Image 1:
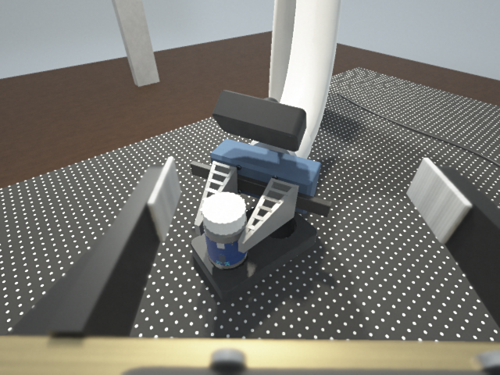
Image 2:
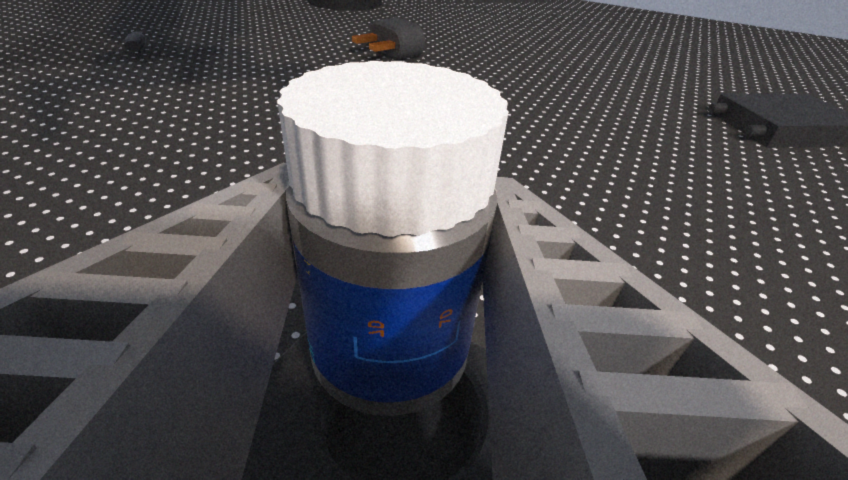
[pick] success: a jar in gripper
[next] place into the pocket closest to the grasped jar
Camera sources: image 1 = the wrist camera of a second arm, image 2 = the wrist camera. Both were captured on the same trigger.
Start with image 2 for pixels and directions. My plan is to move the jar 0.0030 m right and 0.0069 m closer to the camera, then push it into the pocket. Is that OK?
Yes. It's already straight, so go ahead.
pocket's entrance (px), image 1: [228, 252]
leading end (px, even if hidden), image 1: [227, 252]
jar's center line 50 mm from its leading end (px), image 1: [224, 210]
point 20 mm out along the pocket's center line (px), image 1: [227, 237]
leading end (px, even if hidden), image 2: [390, 349]
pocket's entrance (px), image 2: [402, 405]
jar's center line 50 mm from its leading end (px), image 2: [394, 122]
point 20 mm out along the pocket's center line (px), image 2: [405, 344]
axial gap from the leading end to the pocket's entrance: 0.0094 m
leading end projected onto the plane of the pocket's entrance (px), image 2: [389, 376]
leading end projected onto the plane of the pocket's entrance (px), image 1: [228, 259]
